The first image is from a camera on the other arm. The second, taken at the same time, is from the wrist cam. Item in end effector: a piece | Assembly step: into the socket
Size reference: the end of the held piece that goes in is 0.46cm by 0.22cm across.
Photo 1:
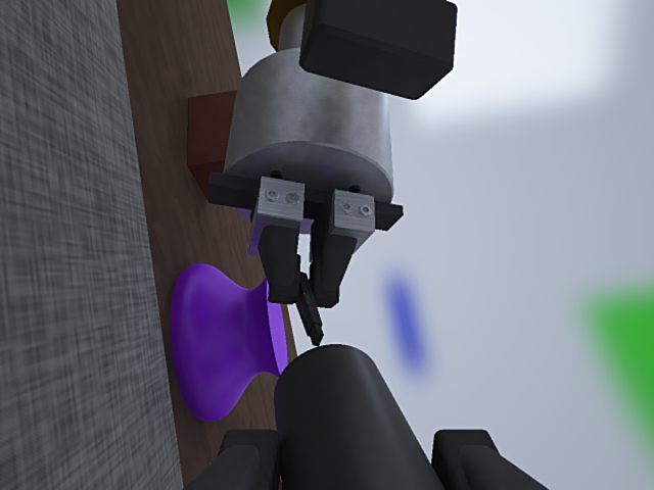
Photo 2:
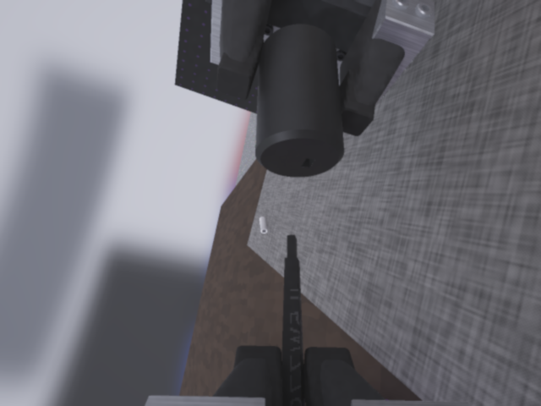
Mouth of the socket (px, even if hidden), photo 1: (314,393)
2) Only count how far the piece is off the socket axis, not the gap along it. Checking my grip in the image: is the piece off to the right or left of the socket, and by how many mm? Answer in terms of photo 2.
Left, 5 mm
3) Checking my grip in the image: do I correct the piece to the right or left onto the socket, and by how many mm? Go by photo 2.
Right, 5 mm
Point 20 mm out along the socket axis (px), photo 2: (309,224)
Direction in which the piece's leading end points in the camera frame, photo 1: [0.20, 0.29, -0.94]
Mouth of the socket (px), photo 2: (308,163)
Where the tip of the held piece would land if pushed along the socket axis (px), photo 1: (335,390)
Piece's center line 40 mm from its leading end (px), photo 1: (301,290)
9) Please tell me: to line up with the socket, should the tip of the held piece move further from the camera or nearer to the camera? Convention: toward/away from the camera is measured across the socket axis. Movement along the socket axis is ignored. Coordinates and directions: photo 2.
Further
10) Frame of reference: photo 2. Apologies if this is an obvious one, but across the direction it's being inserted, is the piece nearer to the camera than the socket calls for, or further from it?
nearer
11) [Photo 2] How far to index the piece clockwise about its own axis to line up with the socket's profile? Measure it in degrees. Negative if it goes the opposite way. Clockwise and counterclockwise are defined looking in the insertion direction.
23
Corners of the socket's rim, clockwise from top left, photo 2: (306,158), (315,159), (309,167), (301,166)
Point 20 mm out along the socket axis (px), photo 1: (303,350)
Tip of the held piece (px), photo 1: (318,340)
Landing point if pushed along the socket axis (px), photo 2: (291,161)
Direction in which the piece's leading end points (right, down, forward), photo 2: [0.02, -0.93, 0.36]
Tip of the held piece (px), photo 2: (292,236)
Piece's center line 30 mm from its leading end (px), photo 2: (292,355)
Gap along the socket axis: 24 mm
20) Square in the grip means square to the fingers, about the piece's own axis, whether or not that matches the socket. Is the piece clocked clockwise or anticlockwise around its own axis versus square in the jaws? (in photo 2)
Anticlockwise
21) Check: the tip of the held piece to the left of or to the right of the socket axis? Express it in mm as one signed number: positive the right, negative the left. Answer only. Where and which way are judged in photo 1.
5
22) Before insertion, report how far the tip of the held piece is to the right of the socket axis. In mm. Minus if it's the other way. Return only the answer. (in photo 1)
5
